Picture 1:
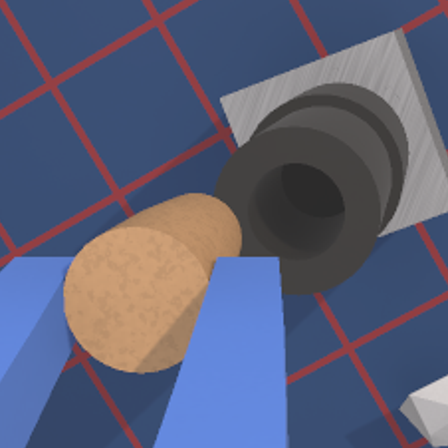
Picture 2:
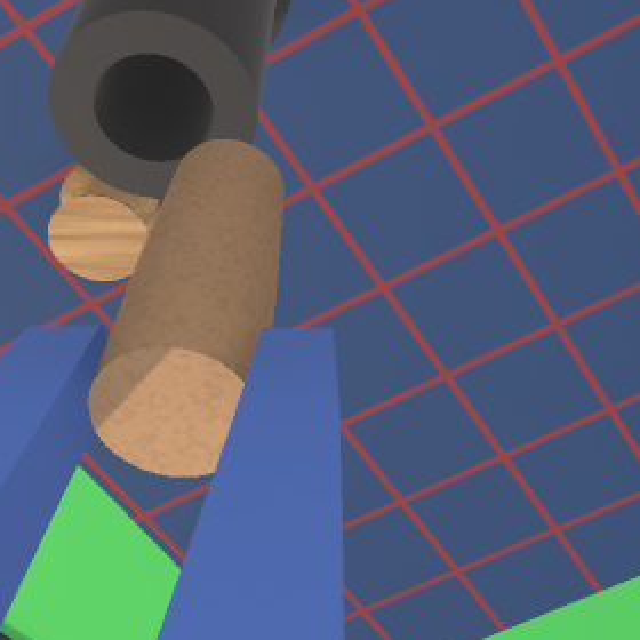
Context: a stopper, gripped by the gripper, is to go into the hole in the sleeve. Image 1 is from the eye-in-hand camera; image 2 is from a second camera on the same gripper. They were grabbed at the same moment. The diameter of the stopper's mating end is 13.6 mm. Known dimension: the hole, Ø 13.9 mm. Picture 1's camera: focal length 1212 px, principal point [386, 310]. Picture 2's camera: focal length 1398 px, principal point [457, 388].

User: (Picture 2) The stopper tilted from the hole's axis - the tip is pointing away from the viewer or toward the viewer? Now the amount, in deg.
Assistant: toward, 2 degrees

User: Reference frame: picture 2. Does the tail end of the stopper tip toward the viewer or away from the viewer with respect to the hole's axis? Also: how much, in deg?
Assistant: away, 2 degrees

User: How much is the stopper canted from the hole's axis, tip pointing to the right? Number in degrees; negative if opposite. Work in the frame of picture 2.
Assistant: 2

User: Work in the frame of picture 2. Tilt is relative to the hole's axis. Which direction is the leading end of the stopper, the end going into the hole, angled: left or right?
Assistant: right

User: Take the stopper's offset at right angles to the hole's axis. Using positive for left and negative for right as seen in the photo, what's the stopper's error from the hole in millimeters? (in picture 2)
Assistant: -9.9 mm

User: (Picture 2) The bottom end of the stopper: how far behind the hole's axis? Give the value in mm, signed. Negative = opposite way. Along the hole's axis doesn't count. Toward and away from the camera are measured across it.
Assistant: -3.5

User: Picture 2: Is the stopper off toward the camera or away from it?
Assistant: toward

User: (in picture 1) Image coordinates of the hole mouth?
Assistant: [296, 212]

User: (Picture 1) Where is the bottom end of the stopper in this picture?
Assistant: [196, 238]

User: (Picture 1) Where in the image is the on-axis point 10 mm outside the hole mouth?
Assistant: [287, 224]

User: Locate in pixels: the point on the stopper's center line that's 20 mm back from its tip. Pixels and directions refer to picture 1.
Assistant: [169, 267]

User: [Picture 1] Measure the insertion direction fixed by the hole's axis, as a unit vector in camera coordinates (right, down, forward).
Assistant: [0.04, -0.24, 0.97]

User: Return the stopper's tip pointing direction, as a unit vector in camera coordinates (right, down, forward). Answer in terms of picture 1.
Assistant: [0.00, -0.22, 0.98]

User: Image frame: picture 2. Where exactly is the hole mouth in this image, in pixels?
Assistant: [153, 109]

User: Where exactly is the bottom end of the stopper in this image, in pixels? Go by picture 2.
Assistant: [230, 187]

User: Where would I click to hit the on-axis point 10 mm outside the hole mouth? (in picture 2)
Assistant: [142, 150]

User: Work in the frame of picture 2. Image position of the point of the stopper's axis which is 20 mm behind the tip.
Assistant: [203, 296]

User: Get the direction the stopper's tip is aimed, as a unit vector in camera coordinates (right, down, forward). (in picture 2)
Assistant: [0.00, -0.63, 0.78]

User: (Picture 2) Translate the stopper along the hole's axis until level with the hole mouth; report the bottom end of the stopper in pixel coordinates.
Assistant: [244, 105]

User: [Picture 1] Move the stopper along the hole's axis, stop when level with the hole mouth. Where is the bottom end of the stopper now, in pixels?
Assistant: [222, 214]

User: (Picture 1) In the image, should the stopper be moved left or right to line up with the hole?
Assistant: Right

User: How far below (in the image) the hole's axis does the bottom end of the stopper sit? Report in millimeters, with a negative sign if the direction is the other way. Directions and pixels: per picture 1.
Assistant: 0.3
